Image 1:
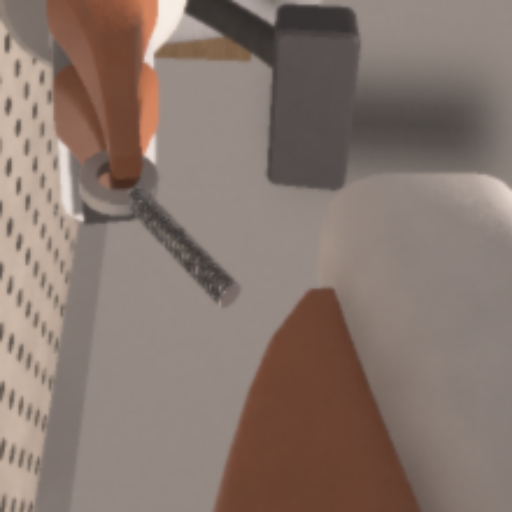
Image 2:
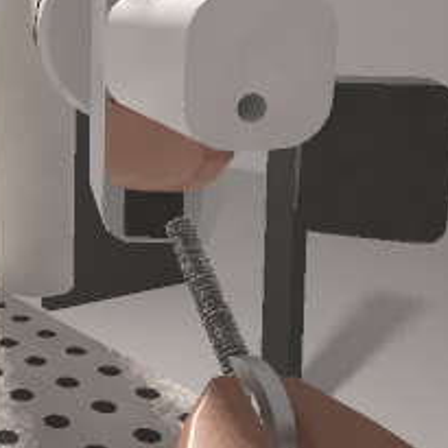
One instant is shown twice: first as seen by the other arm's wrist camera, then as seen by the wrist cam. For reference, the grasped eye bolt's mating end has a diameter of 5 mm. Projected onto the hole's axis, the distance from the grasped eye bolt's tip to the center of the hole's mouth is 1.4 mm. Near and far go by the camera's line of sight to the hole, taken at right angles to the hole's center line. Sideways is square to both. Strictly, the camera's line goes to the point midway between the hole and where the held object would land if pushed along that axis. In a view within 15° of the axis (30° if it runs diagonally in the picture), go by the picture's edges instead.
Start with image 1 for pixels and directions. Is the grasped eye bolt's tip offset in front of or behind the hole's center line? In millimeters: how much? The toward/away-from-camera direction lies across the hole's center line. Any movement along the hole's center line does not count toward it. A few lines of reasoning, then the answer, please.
Image 1: tip at (230, 296), hole at (369, 246)
Image 2: tip at (178, 224), hole at (251, 108)
Let g be the gap along the axis, d the offset away from image 1's camera, and s the offset to the right in image 1
s ≈ -23.1 mm
In image 1 it looks -1.7 mm out along the axis: 0.75 g - 0.65 d - 0.09 s = -1.7
In image 2 it looks -4.2 mm out along the axis: 0.49 g - 0.87 d - 0.06 s = -4.2
Solving: g = 1.0 mm, d = 7.0 mm
Final answer: Behind, 7.0 mm
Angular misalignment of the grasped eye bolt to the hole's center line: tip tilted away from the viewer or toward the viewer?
Away
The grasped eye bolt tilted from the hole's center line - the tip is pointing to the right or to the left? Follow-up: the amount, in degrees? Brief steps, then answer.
Tip at (230, 296)
30 mm back along its center line: (126, 188)
If it were straight, that would be at (215, 173)
The difference has a component of 84.3 px to the left
At about 4.99 px/mm, that's 84.3 / 4.99 = 16.9 mm
Its rear end leans asin(16.9 / 30) = 34° that way, so its tip points to the right
Final answer: Right, 34 degrees
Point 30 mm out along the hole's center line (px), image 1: (325, 126)
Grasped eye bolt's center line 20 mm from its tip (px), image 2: (222, 329)
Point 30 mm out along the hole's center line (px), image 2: (369, 144)
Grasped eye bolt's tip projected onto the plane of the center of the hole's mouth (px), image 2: (175, 221)
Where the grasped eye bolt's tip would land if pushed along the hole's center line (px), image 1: (231, 304)
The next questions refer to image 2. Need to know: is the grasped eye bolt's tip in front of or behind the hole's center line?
In front
